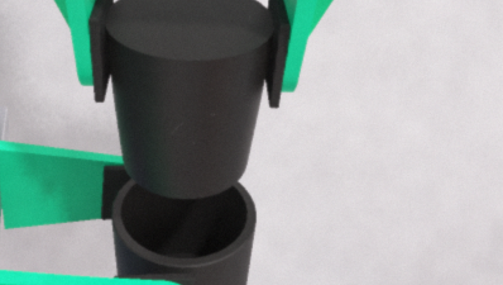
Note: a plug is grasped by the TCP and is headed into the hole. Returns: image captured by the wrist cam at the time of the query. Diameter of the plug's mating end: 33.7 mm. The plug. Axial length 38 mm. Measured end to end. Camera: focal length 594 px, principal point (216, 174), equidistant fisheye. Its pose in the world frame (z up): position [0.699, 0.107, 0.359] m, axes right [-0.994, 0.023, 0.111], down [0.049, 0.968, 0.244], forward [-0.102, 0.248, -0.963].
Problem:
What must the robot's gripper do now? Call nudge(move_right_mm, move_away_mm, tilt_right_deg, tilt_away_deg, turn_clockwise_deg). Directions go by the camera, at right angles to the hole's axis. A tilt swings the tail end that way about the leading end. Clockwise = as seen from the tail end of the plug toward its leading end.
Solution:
nudge(0.1, 0.1, 0, 0, 0)
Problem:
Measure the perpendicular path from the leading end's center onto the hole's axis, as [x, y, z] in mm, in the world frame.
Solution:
[-0.1, 0.0, -0.1]
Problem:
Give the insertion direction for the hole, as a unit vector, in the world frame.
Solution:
[0.02, 0.88, -0.47]
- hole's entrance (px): (184, 209)
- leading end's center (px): (185, 155)
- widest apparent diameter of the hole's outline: 126 px
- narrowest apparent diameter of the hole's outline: 90 px
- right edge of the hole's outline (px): (247, 211)
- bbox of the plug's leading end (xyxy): [122, 117, 247, 198]
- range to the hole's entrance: 16.0 cm
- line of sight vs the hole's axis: 45 degrees
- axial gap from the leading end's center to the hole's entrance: 0.0193 m
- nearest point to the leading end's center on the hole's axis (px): (185, 154)
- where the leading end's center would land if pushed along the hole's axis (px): (183, 210)
